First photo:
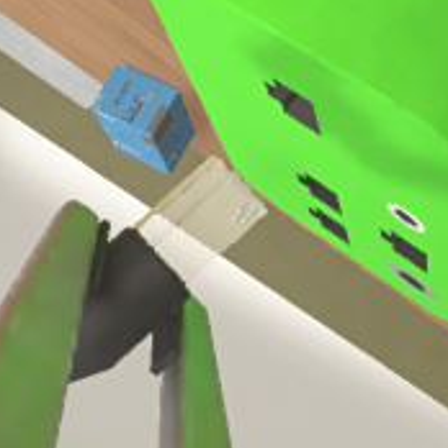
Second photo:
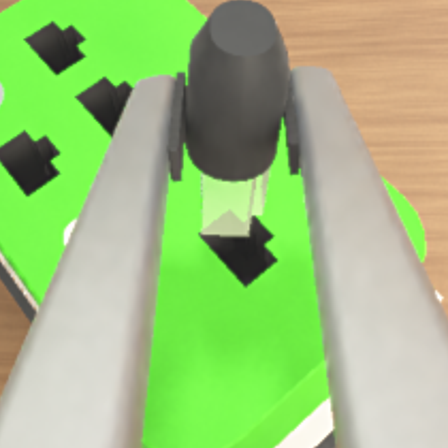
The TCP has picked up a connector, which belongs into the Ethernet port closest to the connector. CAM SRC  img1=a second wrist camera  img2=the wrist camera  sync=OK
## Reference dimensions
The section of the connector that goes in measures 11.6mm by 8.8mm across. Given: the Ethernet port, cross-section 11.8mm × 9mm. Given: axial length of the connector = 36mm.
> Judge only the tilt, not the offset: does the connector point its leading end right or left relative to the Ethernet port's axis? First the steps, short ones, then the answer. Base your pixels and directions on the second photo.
Leading end at (223, 201)
30 mm back along its center line: (239, 61)
If it were straight, that would be at (206, 82)
The difference has a component of 35.7 px right
At about 8.39 px/mm, that's 35.7 / 8.39 = 4.3 mm
Its back end leans asin(4.3 / 30) = 8° that way, so its leading end points left
Final answer: Left
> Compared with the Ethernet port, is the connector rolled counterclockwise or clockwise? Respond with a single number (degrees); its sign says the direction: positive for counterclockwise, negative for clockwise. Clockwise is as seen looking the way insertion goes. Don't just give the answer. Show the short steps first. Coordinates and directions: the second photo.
Across its leading end, its midline runs from (193, 200) to (253, 201)
Matched to the Ethernet port, that would run from (200, 217) to (246, 186)
So it's rolled about 38° clockwise
Final answer: -38
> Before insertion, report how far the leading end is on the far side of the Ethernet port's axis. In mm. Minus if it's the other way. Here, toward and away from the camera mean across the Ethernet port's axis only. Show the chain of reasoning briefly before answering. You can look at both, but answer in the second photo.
The second photo: leading end at (223, 201), Ethernet port at (237, 246)
The first photo: leading end at (242, 185), Ethernet port at (297, 108)
Let g be the gap along the axis, d the offset away from the second photo's camera, and s the offset to the right in the second photo
s ≈ -1.1 mm
In the second photo it looks 6.7 mm out along the axis: 0.42 g + 0.91 d + 0.01 s = 6.7
In the first photo it looks 13.1 mm out along the axis: 0.97 g + 0.26 d - 0.05 s = 13.1
Solving: g = 13.1 mm, d = 1.3 mm
Final answer: +1.3
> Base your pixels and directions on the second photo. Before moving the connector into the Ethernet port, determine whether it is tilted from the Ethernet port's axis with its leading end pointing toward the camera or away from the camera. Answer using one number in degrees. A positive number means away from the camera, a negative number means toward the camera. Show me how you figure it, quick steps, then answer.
Leading end at (223, 201)
30 mm back along its center line: (239, 61)
If it were straight, that would be at (206, 82)
The difference has a component of 18.4 px away from the camera
At about 6.76 px/mm, that's 18.4 / 6.76 = 2.7 mm
Its back end leans asin(2.7 / 30) = 5° that way, so its leading end points toward the camera
Final answer: -5
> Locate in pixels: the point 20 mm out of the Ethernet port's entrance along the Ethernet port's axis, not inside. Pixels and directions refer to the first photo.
(207, 219)
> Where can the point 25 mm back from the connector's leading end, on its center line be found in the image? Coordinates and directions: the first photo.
(106, 307)
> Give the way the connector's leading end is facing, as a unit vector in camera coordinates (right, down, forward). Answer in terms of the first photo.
[0.74, -0.66, 0.08]
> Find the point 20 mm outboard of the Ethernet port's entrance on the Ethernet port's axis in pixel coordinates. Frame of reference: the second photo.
(229, 185)
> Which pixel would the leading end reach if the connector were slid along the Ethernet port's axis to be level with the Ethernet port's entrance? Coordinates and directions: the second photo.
(229, 240)
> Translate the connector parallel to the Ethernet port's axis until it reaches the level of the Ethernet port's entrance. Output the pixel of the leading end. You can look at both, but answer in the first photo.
(300, 113)
